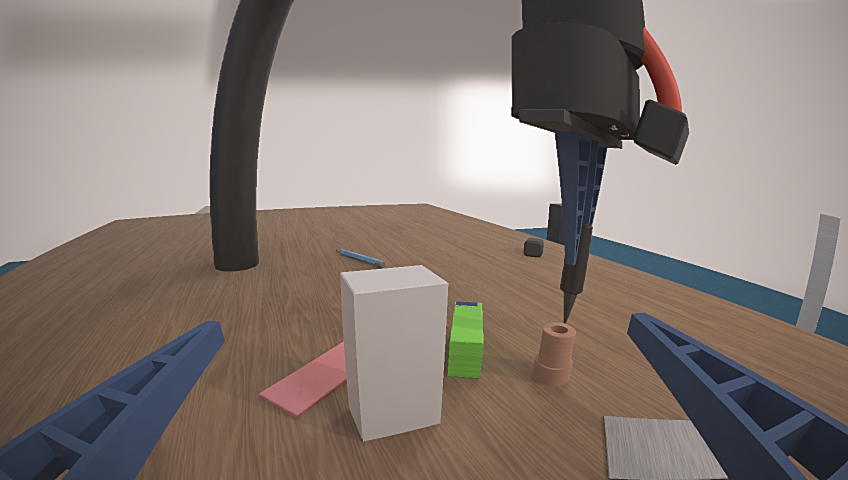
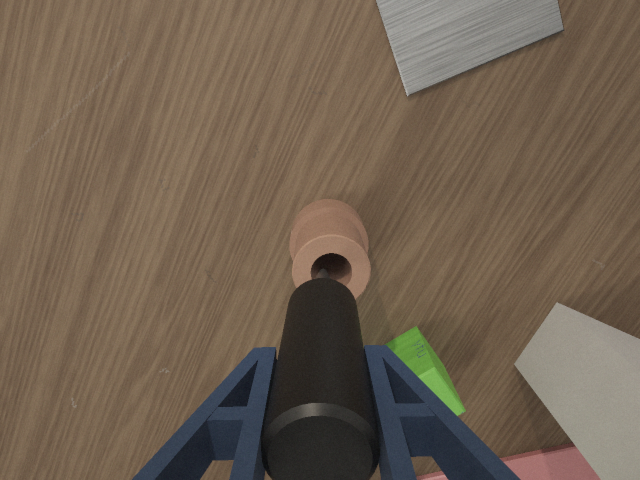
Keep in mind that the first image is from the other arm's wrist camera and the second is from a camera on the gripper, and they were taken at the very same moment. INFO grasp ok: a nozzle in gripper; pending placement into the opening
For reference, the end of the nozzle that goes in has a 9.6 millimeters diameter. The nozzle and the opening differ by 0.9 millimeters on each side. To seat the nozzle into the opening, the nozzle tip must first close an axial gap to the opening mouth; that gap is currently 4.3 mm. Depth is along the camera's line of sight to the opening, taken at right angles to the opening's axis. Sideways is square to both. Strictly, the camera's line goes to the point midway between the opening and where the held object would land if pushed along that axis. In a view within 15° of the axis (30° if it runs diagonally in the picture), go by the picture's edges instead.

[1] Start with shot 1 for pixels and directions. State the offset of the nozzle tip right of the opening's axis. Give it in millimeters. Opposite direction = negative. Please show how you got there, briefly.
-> Tip at [564, 322], opening at [559, 329]
Gap along the axis ≈ 4.3 mm
Pushed straight in, it lands at [563, 328]
Its miss has a component of 4.0 px right
Scale that way ≈ 1.54 px/mm
Offset = 4.0 / 1.54 = 2.6 mm
So: 2.6
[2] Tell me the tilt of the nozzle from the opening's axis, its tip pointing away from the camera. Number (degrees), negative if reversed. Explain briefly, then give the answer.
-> Tip at [564, 322]
30 mm back along its center line: [573, 277]
If it were straight, that would be at [571, 277]
The difference has a component of 0.2 px away from the camera
At about 0.47 px/mm, that's 0.2 / 0.47 = 0.4 mm
Its back end leans asin(0.4 / 30) = 1° that way, so its tip points towards the camera
So: -1
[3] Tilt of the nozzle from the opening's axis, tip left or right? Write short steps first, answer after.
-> Tip at [564, 322]
30 mm back along its center line: [573, 277]
If it were straight, that would be at [571, 277]
The difference has a component of 1.4 px right
At about 1.6 px/mm, that's 1.4 / 1.6 = 0.9 mm
Its back end leans asin(0.9 / 30) = 2° that way, so its tip points left
So: left
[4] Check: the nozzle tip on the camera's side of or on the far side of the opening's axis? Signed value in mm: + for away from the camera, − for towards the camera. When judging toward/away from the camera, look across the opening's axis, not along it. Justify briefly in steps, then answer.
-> Shot 1: tip at [564, 322], opening at [559, 329]
Shot 2: tip at [323, 272], opening at [331, 272]
Let g be the gap along the axis, d the offset away from shot 1's camera, and s the offset to the right in shot 1
s ≈ 2.6 mm
In shot 1 it looks 4.6 mm out along the axis: 0.91 g + 0.42 d = 4.6
In shot 2 it looks -2.2 mm across the axis (right is positive): -0.98 d - 0.21 s = -2.2
Solving: g = 4.3 mm, d = 1.7 mm
So: 1.7
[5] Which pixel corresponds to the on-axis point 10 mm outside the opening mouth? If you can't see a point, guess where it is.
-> [562, 315]
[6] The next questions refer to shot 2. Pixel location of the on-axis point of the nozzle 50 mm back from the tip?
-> [321, 391]
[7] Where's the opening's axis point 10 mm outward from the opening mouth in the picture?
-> [332, 287]
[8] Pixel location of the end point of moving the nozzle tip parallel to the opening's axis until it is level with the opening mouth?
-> [322, 266]
